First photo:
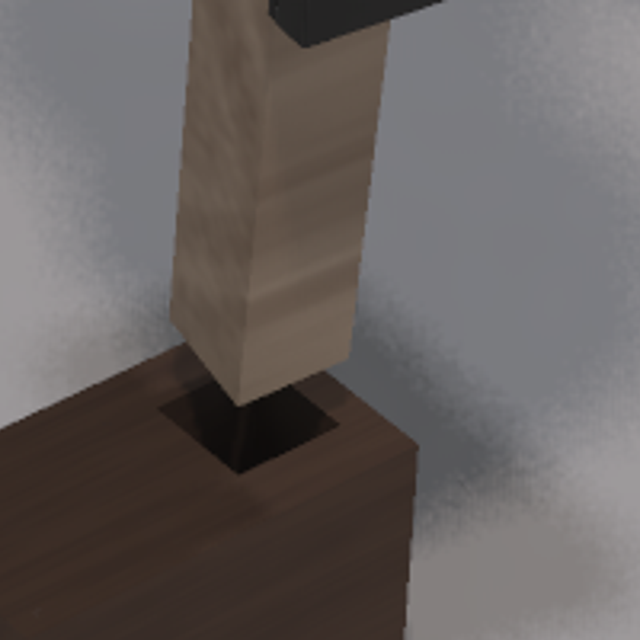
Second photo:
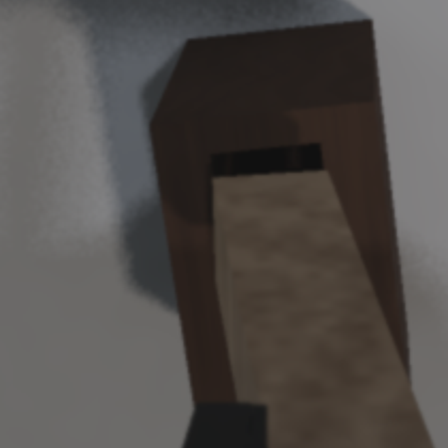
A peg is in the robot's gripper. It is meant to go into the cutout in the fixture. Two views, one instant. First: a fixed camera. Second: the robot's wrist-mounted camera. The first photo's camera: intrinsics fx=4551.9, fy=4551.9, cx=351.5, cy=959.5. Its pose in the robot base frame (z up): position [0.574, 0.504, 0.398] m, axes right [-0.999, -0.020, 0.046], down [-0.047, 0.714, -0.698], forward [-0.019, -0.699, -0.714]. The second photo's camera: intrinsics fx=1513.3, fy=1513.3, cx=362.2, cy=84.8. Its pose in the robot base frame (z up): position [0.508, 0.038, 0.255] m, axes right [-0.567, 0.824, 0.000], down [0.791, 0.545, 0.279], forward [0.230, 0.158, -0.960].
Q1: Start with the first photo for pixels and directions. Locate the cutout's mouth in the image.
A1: (248,416)
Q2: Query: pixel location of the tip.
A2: (258,344)
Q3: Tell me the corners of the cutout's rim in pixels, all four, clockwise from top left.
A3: (155,408), (258,359), (341,425), (238,476)
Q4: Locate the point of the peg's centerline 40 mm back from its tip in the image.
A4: (281,107)
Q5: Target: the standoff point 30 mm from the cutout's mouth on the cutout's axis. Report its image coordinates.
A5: (256,214)
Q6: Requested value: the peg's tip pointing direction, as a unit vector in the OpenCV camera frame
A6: [-0.08, 0.55, 0.83]
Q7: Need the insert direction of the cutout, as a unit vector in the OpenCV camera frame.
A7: [-0.05, 0.70, 0.71]
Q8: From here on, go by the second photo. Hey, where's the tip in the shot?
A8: (270,223)
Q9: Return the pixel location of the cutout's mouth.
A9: (272,200)
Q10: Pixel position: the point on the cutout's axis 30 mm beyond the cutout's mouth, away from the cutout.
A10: (258,284)
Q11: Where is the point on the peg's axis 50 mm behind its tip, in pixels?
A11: (325,421)
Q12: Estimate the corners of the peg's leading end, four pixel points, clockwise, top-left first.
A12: (220,181), (318,175), (318,263), (222,270)
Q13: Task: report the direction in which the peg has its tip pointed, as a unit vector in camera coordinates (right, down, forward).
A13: [-0.17, -0.34, 0.92]
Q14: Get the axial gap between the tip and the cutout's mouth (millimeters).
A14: 10.9 mm
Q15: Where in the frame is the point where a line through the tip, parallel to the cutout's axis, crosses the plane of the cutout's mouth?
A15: (274,195)
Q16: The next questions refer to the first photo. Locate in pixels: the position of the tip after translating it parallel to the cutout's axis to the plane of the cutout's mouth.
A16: (255,416)
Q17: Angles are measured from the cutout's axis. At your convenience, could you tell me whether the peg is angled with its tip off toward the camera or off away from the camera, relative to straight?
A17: Away
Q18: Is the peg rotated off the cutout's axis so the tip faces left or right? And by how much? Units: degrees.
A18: left, 2°
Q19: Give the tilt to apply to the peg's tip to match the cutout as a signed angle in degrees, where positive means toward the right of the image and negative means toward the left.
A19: +2°
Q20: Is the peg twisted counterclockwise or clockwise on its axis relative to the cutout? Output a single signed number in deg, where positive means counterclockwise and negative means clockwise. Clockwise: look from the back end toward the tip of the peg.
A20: -6
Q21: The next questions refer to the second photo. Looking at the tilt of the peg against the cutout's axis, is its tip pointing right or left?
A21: left
